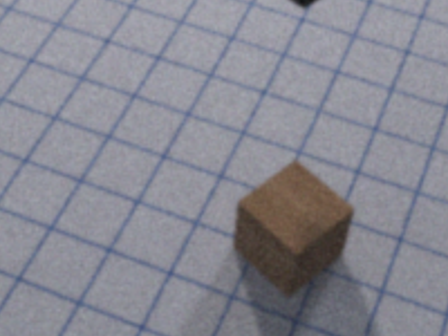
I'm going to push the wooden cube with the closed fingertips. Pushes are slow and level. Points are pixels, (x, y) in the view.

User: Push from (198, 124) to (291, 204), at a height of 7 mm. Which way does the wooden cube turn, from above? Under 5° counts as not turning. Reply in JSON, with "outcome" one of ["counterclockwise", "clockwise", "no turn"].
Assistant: {"outcome": "clockwise"}
